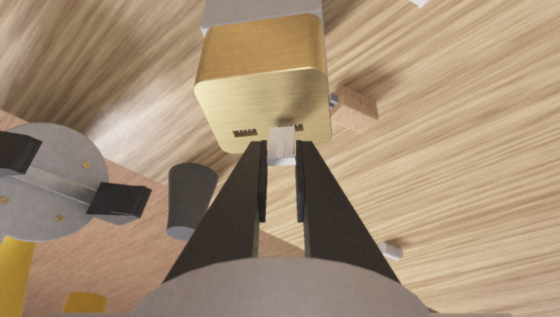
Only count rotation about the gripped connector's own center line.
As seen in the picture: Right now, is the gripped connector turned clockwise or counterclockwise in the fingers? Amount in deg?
9° counterclockwise

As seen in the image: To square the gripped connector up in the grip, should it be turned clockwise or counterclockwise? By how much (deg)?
9° clockwise

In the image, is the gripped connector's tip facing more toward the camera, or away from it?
Away
